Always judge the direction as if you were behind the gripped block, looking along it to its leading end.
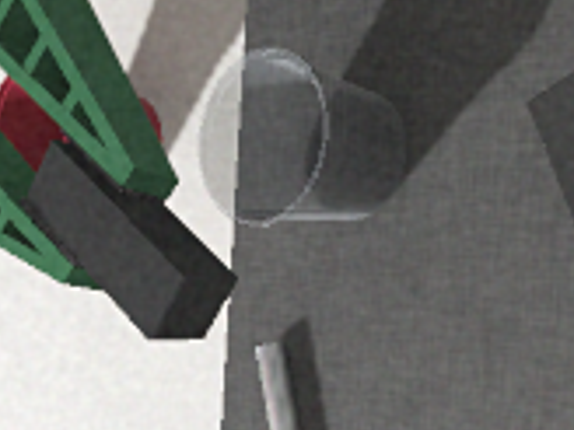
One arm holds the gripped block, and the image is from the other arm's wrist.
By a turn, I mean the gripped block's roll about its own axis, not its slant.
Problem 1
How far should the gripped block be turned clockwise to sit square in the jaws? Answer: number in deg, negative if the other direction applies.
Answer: -7.6
